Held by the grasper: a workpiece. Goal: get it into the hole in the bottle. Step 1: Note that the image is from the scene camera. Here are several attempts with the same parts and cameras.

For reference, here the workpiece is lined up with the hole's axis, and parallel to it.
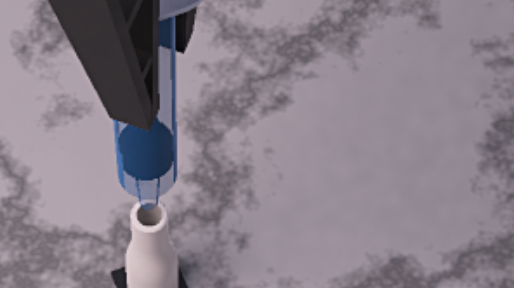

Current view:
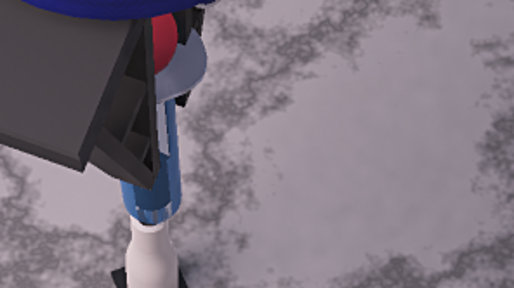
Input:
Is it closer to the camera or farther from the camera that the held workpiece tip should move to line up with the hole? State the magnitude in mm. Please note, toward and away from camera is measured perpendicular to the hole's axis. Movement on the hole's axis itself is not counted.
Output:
farther, 0.5 mm

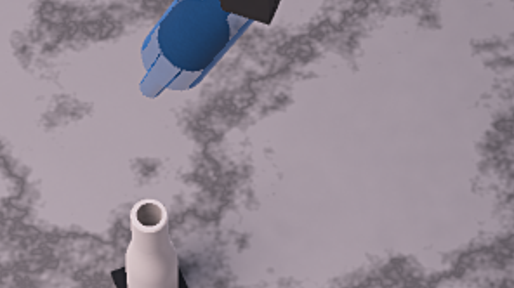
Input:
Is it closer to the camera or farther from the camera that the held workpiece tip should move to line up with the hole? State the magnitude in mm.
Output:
farther, 4.8 mm

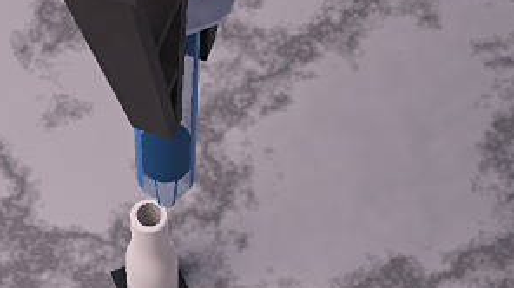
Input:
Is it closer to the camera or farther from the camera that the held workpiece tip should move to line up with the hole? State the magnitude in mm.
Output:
closer, 0.4 mm

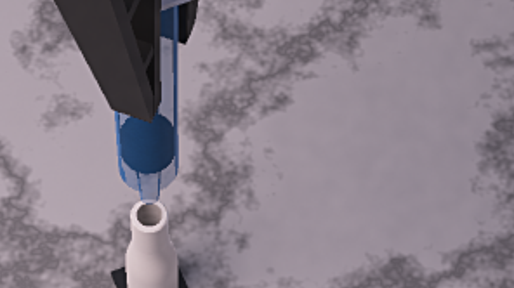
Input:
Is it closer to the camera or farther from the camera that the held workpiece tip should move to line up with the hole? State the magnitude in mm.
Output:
closer, 0.1 mm

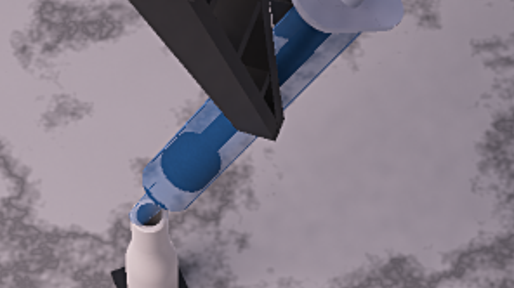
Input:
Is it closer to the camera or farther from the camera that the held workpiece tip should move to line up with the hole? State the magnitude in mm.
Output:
farther, 1.5 mm
